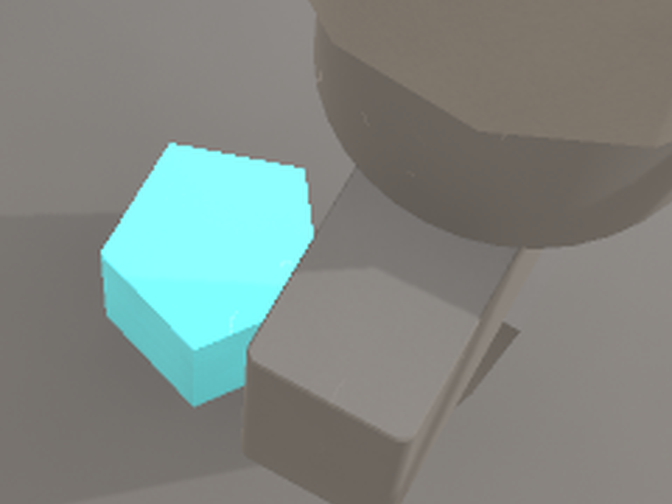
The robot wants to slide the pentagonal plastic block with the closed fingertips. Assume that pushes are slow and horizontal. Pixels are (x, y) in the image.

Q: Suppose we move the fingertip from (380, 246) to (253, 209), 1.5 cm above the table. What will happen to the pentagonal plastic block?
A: It slides, and turns counterclockwise by about 35° (seen from above).
